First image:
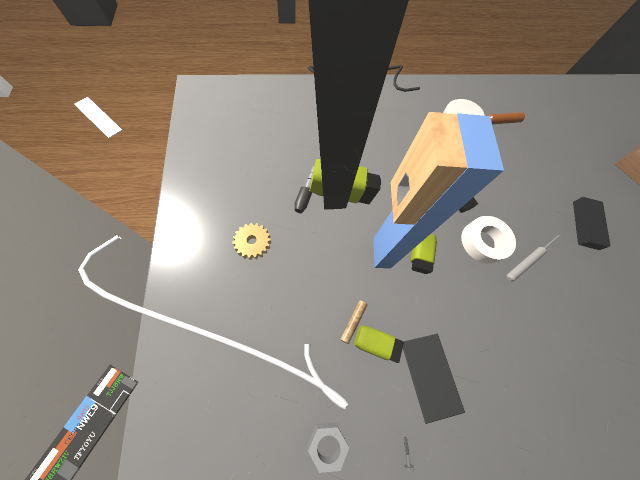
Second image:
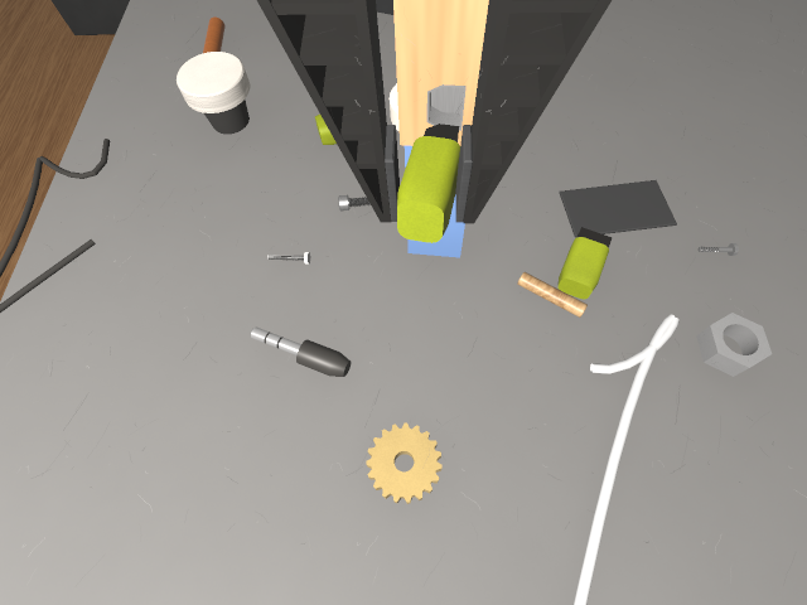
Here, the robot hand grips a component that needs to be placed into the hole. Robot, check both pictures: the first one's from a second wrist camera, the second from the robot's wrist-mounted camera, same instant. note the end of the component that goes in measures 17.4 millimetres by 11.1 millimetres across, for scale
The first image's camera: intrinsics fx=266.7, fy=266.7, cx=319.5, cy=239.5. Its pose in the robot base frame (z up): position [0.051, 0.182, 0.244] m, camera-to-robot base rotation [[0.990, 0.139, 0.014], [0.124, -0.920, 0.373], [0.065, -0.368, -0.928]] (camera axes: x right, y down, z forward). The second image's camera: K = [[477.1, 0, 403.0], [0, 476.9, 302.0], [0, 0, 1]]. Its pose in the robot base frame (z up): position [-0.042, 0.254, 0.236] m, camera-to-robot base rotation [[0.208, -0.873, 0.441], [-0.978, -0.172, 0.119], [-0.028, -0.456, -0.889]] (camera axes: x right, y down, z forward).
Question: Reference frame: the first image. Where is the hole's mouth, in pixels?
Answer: (402, 188)

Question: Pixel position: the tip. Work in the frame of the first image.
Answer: (375, 189)

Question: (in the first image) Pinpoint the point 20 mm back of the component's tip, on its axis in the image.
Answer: (341, 181)

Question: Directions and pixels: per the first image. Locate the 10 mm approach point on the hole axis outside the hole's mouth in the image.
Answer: (385, 187)

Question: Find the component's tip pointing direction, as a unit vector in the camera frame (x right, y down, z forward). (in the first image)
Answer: [0.98, 0.19, 0.12]

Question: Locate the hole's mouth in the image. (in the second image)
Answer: (445, 108)

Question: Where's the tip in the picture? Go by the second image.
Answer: (441, 145)

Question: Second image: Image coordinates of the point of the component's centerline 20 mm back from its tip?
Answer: (430, 184)

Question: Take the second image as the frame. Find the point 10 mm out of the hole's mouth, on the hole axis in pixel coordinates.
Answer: (442, 128)

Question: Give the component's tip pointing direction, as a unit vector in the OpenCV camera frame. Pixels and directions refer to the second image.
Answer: [0.22, -0.81, 0.54]

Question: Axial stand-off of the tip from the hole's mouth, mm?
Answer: 15.2 mm

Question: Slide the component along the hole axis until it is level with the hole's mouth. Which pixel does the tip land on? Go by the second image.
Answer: (444, 114)

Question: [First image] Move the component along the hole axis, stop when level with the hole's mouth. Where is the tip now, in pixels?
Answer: (401, 190)

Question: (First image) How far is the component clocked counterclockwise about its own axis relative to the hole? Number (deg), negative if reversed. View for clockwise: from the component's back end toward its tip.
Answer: 0

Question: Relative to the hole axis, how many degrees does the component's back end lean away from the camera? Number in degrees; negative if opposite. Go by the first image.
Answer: -2

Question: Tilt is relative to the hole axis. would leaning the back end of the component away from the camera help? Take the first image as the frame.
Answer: yes

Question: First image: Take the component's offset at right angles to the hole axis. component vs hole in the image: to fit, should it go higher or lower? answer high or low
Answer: high

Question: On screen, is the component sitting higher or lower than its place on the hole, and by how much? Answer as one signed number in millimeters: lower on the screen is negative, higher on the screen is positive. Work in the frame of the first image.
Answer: -1.4 mm

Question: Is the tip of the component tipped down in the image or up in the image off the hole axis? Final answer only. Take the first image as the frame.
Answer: Down

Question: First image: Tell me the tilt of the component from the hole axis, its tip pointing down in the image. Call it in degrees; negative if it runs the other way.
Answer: 8

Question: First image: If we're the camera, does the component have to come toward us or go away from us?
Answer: toward us

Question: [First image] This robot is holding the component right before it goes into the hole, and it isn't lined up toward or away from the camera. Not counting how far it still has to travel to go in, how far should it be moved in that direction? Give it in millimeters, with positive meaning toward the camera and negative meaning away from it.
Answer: +2.2 mm
